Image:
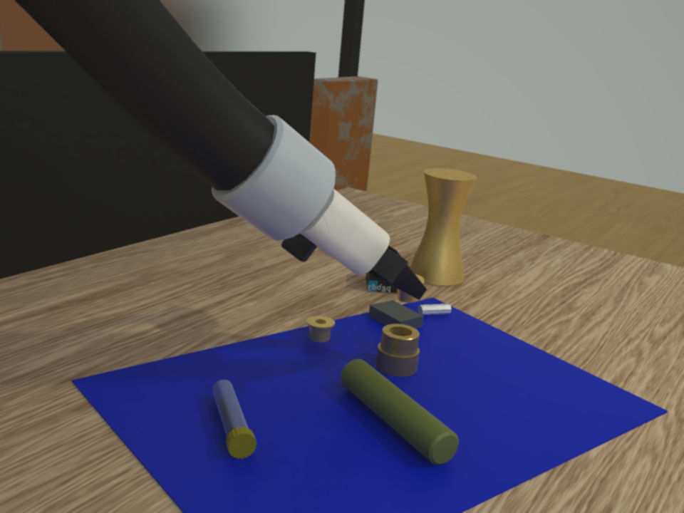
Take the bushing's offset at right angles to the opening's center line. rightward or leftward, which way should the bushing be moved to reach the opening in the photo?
leftward

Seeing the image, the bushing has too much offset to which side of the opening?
The right

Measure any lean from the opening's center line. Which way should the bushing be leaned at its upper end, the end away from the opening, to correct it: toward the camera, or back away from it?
Back away from it

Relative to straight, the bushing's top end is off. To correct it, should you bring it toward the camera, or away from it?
away

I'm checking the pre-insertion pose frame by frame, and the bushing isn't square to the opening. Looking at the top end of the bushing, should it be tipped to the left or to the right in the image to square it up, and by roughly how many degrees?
To the right, about 7°
